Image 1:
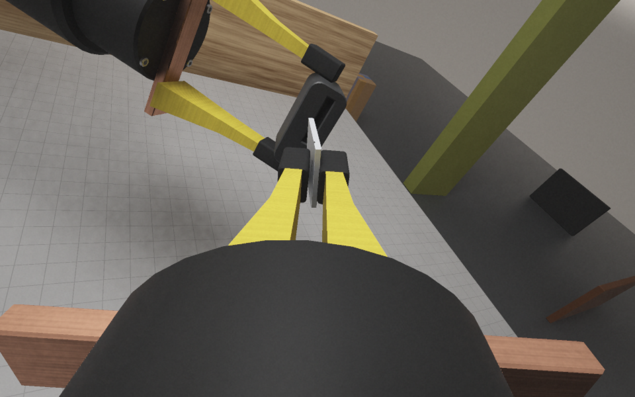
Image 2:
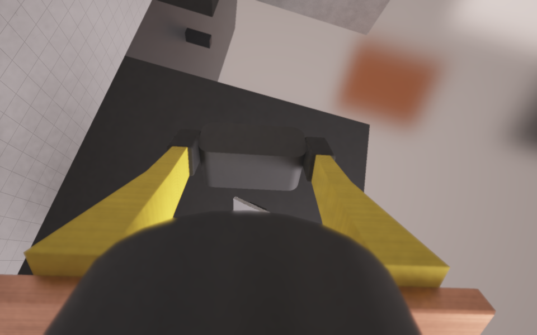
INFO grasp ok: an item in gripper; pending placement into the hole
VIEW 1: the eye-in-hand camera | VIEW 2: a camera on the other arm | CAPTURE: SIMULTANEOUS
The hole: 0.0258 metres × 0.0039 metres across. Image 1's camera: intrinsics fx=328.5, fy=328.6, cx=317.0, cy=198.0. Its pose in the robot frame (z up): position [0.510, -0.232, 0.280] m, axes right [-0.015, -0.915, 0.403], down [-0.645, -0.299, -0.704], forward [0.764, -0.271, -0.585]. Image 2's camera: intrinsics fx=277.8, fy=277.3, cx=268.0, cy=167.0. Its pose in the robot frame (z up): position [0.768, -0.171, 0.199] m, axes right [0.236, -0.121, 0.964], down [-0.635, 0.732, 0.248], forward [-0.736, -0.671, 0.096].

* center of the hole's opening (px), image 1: [317, 122]
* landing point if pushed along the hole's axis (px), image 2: [254, 176]

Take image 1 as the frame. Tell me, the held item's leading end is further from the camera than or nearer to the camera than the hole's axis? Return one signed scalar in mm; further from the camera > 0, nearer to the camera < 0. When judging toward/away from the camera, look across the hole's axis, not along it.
1.2
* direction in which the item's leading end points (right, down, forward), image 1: [-0.10, -0.53, 0.84]
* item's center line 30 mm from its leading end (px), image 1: [315, 177]
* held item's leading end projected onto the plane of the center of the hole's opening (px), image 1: [307, 125]
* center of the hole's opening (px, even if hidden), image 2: [262, 172]
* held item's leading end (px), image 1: [309, 144]

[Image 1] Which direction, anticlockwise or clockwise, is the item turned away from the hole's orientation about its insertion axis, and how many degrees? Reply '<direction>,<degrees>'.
anticlockwise,26.2

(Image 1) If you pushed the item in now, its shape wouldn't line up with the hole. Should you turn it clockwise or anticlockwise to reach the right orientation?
Turn it clockwise.
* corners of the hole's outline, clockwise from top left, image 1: [327, 97], [334, 101], [308, 145], [302, 141]

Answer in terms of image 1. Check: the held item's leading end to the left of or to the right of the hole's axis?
left

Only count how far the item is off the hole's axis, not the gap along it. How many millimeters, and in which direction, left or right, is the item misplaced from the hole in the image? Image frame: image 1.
5.4 mm, left
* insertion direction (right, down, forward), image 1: [-0.06, -0.52, 0.85]
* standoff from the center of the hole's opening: 25.3 mm
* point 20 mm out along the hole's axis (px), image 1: [320, 136]
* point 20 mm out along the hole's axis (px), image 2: [260, 195]
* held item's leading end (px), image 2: [252, 205]

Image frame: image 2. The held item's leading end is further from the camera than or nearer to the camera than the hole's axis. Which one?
nearer

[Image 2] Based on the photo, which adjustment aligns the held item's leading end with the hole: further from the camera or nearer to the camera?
further
